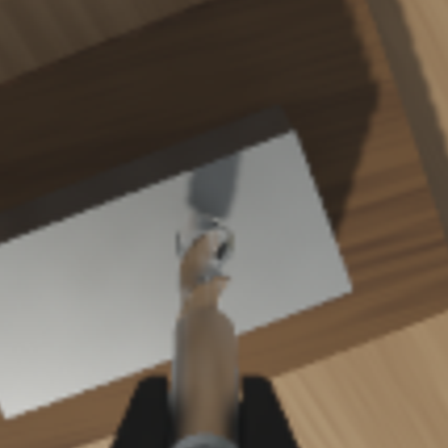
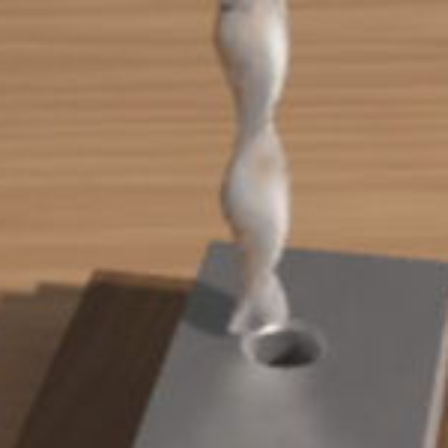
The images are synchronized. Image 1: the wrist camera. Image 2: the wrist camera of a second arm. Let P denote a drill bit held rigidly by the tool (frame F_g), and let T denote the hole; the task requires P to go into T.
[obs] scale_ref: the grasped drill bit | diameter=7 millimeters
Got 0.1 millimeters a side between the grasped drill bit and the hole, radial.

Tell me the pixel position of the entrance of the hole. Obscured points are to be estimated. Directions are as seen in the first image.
(205, 244)

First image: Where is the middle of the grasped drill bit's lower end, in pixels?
(204, 228)

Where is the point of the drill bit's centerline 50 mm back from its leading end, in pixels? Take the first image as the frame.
(204, 386)

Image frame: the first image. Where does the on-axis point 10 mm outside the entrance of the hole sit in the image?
(209, 268)

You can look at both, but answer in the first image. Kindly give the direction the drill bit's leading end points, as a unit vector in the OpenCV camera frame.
[0.00, -0.29, 0.96]

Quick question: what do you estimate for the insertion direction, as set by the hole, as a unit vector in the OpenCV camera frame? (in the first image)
[-0.06, -0.29, 0.95]

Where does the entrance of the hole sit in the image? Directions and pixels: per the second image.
(284, 342)

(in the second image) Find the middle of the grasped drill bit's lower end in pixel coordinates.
(257, 320)

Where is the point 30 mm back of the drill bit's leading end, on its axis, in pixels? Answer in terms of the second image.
(251, 61)

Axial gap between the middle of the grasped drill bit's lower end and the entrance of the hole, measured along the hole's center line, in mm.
1.8 mm

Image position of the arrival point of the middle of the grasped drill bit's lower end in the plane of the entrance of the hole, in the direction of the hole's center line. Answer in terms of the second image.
(257, 334)

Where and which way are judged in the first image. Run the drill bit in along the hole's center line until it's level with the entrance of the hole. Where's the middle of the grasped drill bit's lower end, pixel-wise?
(204, 224)

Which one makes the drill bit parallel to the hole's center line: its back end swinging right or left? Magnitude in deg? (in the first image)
right, 3.2 degrees

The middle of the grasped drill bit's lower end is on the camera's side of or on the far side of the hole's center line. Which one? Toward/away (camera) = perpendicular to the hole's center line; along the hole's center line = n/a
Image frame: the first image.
camera's side

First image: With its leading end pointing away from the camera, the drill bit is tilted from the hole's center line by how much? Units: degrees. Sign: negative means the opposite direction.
0.8

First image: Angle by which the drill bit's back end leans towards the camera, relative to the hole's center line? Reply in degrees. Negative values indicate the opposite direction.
0.8

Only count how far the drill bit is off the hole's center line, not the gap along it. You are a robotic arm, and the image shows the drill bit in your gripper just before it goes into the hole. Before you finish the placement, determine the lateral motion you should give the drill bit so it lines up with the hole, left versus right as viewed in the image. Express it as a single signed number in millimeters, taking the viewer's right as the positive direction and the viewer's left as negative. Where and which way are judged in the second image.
+2.8 mm
